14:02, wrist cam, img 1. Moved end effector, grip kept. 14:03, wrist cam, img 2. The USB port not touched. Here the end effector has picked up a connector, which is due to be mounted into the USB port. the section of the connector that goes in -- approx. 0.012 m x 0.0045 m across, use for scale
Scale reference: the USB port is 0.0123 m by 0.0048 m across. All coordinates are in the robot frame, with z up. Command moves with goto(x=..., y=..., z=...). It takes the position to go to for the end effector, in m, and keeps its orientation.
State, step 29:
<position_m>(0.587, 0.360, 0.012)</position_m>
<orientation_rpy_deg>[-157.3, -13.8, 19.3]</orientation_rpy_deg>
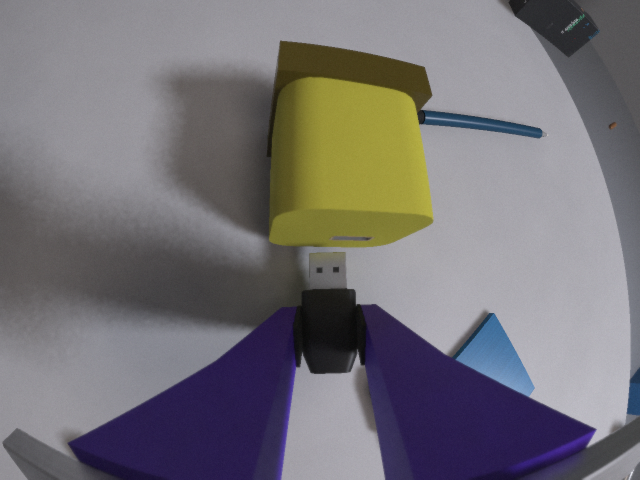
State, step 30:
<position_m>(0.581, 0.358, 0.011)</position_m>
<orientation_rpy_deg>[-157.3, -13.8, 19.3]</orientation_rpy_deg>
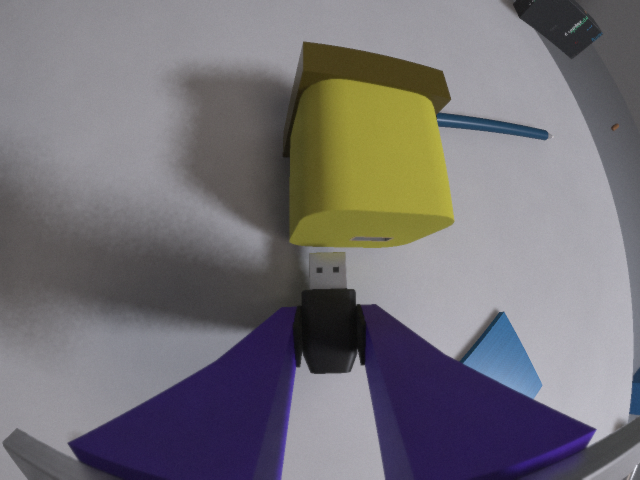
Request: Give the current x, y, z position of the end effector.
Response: (0.581, 0.358, 0.011)

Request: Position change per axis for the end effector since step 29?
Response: (-0.006, -0.002, -0.001)
